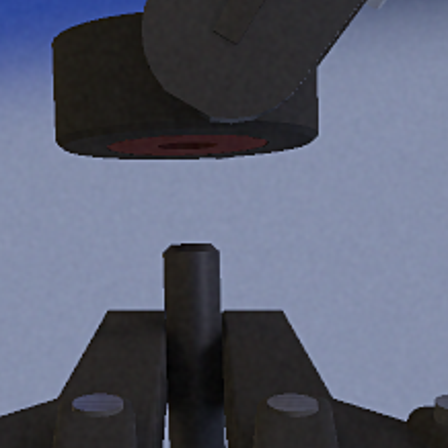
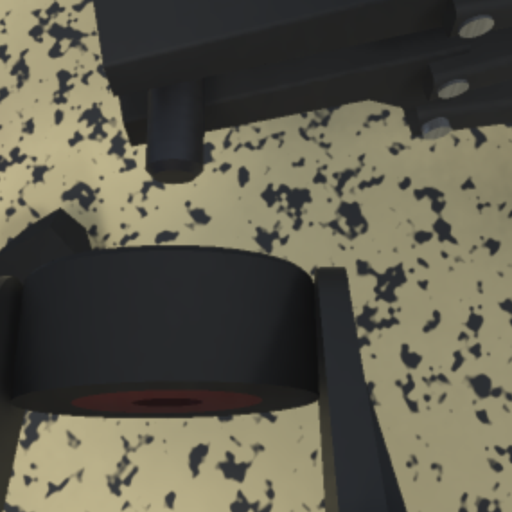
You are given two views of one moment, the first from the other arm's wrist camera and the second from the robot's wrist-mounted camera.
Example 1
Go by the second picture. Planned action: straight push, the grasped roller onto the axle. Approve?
Yes. It's lined up and straight, so slide it straight on.
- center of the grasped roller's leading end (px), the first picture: (187, 145)
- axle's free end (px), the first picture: (190, 243)
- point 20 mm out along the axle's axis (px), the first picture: (185, 88)
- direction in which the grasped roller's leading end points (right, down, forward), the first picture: [0.03, 1.00, 0.05]
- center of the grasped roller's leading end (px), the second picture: (171, 281)
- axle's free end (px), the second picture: (174, 177)
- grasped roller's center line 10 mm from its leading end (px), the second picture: (168, 373)
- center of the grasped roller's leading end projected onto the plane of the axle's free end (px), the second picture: (174, 177)
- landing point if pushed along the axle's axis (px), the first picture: (190, 243)
